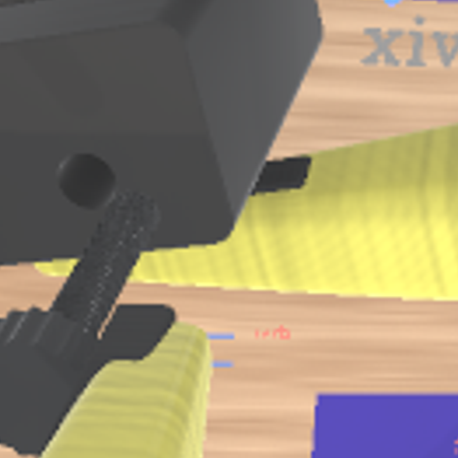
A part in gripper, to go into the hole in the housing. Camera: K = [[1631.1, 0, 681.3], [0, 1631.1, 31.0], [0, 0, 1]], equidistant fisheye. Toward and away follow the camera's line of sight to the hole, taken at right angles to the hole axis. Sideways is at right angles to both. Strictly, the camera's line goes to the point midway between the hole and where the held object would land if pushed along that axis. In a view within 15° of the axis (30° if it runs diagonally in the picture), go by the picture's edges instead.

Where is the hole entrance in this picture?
[86, 181]
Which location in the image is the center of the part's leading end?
[135, 211]
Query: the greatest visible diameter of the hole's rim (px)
63 px
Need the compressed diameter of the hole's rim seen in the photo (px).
51 px
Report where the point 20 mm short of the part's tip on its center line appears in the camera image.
[72, 324]
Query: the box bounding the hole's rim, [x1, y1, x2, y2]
[57, 153, 116, 209]
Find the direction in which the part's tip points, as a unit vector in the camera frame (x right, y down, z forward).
[-0.01, -0.39, 0.92]
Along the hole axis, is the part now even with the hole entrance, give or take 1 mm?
no
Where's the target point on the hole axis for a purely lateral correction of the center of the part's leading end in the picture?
[69, 209]
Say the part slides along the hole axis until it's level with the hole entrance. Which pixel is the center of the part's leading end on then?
[152, 183]
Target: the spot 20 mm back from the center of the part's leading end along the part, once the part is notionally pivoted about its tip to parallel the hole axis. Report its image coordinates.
[72, 324]
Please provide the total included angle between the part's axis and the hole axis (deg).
0 deg
